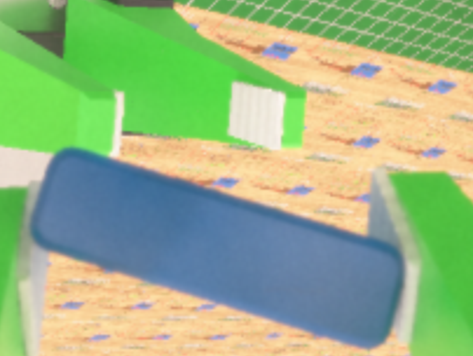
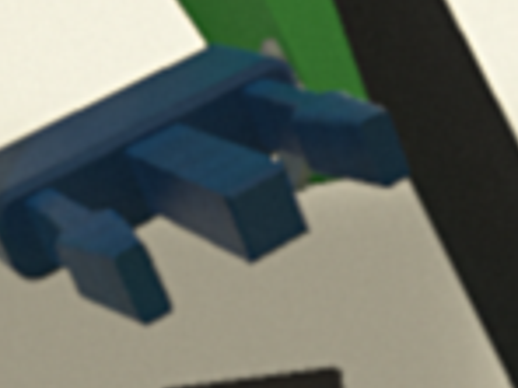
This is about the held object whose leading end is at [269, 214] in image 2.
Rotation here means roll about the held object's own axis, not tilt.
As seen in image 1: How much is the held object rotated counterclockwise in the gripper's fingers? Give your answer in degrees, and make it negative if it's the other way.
-19
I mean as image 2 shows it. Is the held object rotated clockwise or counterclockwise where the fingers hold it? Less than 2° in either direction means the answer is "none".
Counterclockwise
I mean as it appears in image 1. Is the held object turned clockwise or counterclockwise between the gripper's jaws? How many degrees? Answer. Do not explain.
Clockwise, 19°
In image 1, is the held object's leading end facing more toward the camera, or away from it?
Away
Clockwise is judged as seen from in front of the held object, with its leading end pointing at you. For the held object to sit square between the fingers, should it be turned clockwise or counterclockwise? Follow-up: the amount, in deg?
Clockwise, 19°
